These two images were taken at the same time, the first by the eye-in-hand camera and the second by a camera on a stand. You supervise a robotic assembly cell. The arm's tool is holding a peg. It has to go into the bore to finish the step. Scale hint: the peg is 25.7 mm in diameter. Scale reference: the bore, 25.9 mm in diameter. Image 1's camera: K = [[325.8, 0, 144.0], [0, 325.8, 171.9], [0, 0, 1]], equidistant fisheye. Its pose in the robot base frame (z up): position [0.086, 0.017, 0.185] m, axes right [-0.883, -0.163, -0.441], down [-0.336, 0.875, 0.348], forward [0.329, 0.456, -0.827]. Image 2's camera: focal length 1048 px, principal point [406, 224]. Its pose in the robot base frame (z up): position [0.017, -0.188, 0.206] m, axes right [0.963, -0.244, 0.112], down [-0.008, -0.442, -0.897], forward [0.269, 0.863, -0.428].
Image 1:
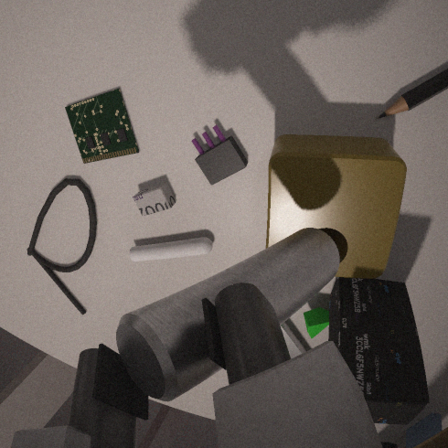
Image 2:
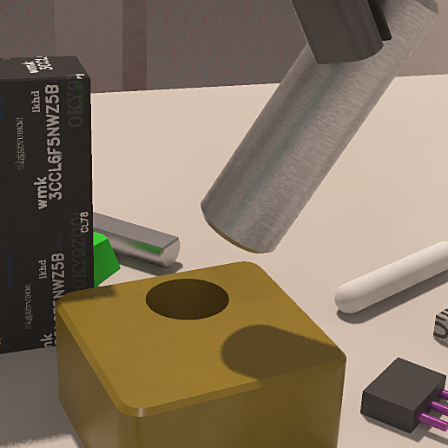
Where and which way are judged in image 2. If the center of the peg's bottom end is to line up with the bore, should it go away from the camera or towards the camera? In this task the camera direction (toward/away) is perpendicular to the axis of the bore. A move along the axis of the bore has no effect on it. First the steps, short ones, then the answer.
Image 2: leading end at [234, 230], bore at [187, 298]
Image 1: leading end at [314, 255], bore at [324, 249]
Let g be the gap along the axis, d the offset away from image 2's camera, and s the offset to the right in image 2
s ≈ 13.3 mm
In image 2 it looks 20.2 mm out along the axis: 0.86 g + 0.5 d - 0.01 s = 20.2
In image 1 it looks -4.3 mm across the axis (right is positive): -0.56 d - 0.83 s = -4.3
Solving: g = 30.6 mm, d = -12.0 mm
Answer: away
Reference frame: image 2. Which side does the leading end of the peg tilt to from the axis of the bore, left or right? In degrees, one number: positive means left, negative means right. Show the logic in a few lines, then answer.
Leading end at [234, 230]
50 mm back along its center line: [328, 92]
If it were straight, that would be at [242, 68]
The difference has a component of 88.5 px right
At about 3.6 px/mm, that's 88.5 / 3.6 = 24.6 mm
Its rear end leans asin(24.6 / 50) = 29° that way, so its leading end points left
Answer: 29
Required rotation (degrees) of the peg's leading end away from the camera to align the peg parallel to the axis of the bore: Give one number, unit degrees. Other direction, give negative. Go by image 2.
3
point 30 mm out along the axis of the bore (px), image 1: [324, 286]
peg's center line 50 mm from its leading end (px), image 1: [240, 306]
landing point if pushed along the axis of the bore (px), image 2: [230, 319]
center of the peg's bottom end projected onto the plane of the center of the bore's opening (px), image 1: [314, 220]
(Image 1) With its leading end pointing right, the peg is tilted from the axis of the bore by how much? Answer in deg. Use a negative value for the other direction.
26
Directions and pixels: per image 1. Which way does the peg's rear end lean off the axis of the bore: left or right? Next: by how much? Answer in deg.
left, 26°
